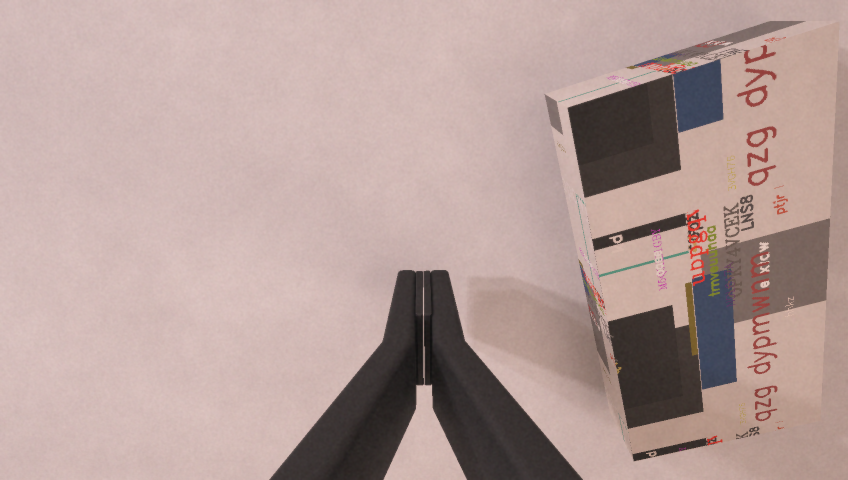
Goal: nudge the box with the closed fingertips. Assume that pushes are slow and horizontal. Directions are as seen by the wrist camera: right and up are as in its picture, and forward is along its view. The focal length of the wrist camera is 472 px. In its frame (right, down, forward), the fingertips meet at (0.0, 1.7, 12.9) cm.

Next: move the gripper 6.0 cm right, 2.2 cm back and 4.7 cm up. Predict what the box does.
It slides, and turns clockwise by about 30° (seen from above).
